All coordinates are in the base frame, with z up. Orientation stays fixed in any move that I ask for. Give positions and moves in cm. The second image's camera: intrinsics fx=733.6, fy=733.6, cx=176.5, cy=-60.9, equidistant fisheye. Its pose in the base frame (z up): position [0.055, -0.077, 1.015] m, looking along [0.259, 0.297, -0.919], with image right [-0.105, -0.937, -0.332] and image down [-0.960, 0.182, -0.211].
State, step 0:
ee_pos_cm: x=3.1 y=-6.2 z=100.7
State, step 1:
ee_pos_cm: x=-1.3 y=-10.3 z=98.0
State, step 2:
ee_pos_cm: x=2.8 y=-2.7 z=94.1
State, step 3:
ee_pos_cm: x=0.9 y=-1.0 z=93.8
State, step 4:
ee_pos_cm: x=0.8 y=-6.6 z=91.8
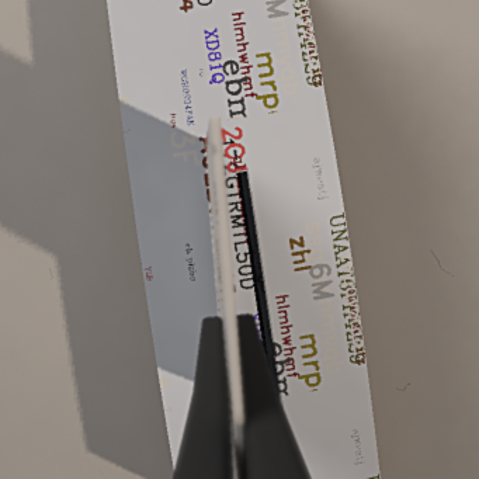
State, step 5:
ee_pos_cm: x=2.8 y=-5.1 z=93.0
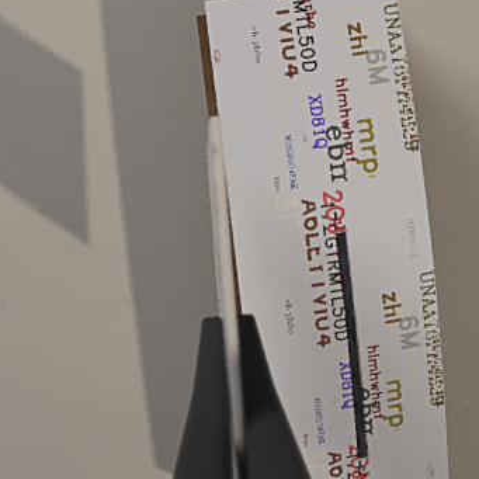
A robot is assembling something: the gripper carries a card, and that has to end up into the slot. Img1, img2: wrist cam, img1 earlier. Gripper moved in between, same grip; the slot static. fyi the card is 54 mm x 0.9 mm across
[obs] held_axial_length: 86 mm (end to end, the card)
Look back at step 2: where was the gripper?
x=2.8 y=-2.7 z=94.1
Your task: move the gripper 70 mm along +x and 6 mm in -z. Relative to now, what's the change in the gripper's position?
x=7.0 y=0.0 z=-0.6
